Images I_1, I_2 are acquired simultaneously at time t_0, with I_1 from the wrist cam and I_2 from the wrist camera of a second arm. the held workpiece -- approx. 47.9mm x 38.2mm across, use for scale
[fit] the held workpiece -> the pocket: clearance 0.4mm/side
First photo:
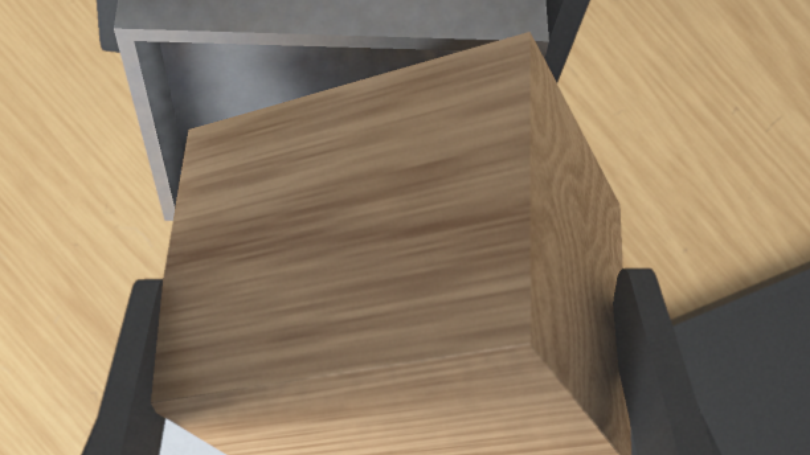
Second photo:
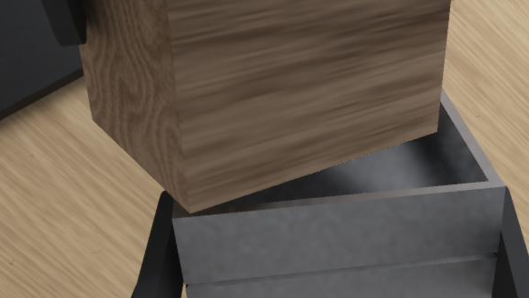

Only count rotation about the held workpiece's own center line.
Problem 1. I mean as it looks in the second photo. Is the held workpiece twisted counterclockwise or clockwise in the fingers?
counterclockwise
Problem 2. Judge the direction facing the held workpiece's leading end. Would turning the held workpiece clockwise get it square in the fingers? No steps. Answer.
no
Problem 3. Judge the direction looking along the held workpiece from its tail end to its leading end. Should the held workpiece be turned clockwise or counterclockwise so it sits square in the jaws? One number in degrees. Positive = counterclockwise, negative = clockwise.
-25
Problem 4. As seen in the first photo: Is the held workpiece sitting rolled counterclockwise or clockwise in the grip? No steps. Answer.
counterclockwise
